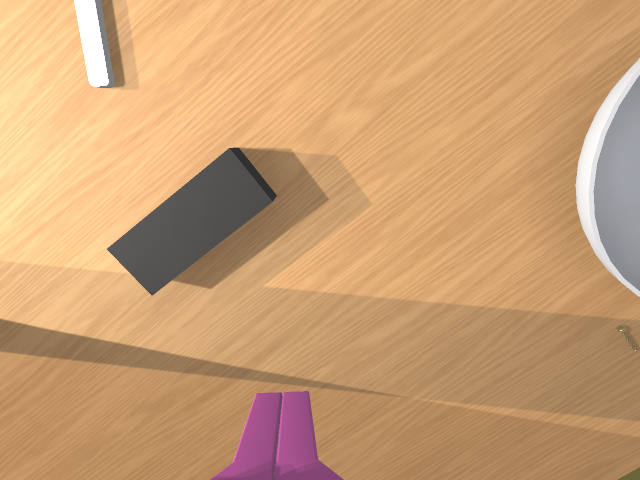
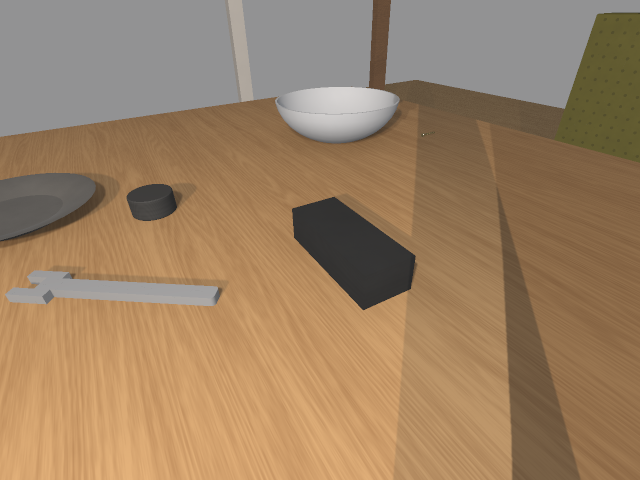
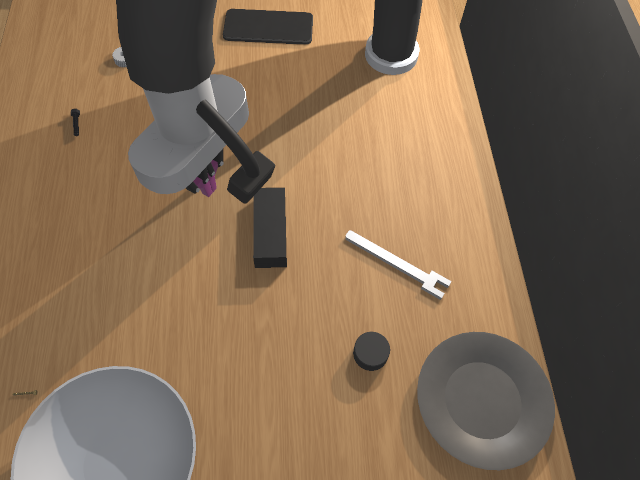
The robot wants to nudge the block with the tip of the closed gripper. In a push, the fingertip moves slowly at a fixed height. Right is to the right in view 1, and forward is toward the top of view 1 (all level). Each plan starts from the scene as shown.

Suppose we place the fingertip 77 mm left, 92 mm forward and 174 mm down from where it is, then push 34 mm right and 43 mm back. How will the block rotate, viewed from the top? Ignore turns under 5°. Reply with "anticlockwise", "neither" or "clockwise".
clockwise

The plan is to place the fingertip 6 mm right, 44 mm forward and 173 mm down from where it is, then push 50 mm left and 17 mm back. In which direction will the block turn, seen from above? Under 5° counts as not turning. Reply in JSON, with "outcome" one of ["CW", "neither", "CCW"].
{"outcome": "neither"}

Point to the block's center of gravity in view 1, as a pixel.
[195, 221]

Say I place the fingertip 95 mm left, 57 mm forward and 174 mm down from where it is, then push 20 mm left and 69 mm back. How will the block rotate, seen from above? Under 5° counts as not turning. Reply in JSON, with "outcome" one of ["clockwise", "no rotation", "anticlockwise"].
{"outcome": "anticlockwise"}

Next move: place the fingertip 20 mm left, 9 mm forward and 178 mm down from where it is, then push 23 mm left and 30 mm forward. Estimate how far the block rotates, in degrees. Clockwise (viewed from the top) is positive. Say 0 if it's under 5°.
-28

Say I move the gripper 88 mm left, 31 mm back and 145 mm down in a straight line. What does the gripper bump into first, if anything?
Nothing
